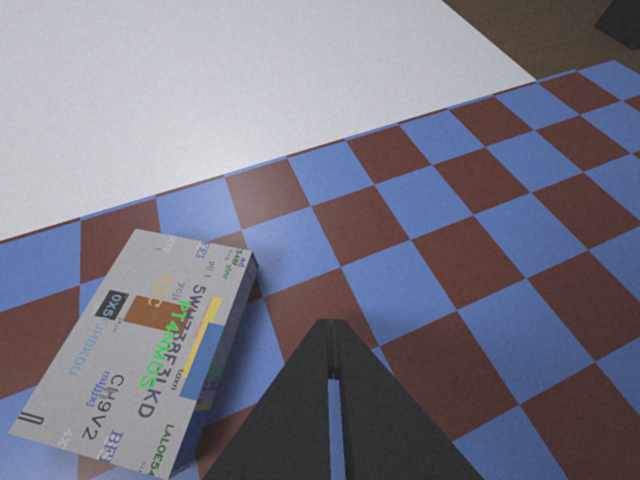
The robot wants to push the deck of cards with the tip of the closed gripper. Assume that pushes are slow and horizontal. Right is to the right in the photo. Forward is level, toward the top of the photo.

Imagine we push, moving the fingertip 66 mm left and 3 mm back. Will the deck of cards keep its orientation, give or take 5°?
Yes

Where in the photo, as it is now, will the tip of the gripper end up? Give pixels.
(174, 330)

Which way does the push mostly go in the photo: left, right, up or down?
left

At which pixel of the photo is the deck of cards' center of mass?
(159, 332)

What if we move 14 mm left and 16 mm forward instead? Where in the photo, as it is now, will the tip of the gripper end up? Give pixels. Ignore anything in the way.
(298, 286)
